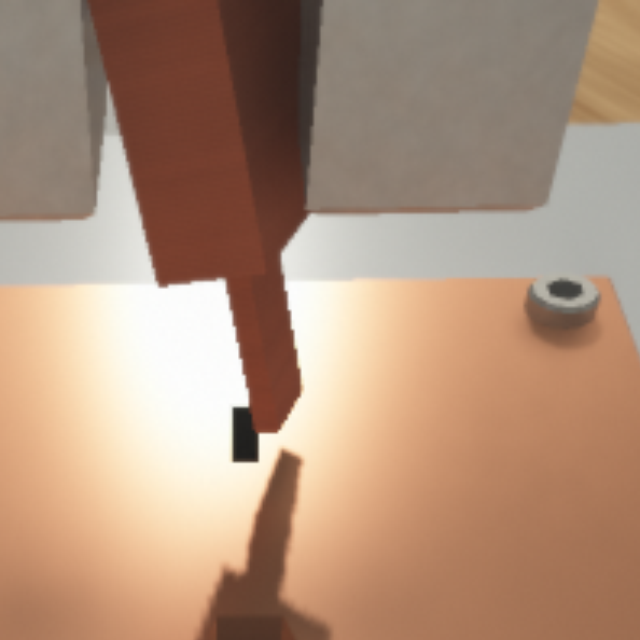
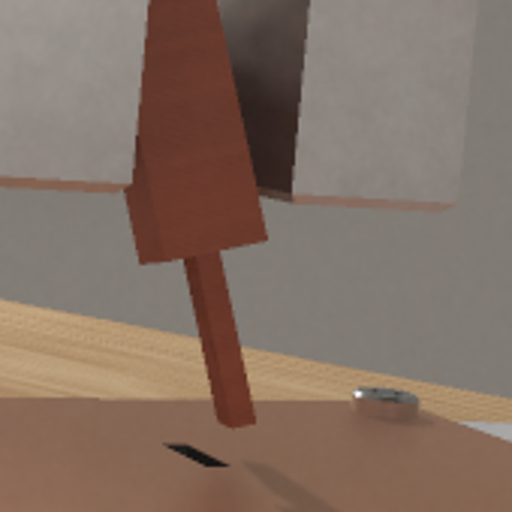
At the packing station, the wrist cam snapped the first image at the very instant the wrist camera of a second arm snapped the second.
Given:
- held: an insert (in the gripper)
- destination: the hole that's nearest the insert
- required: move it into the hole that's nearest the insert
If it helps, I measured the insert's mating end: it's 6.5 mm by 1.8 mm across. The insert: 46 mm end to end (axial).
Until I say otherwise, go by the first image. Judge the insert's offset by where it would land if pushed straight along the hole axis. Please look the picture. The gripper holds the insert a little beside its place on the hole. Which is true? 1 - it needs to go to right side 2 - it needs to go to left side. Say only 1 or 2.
2
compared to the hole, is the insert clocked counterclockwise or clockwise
clockwise
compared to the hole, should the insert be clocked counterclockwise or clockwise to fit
counterclockwise
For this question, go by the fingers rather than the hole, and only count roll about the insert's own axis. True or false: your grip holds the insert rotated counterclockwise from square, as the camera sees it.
False
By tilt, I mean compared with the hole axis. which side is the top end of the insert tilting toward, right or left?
left
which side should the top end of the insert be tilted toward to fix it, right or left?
right
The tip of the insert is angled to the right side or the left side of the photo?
It is angled to the right side.
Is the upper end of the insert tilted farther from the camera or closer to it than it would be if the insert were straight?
farther
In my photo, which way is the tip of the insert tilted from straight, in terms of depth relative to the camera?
Toward the camera
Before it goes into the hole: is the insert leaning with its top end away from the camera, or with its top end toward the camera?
away
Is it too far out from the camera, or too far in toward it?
Too far in toward the camera, 1 mm.
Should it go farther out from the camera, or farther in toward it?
Farther out from the camera, 1 mm.
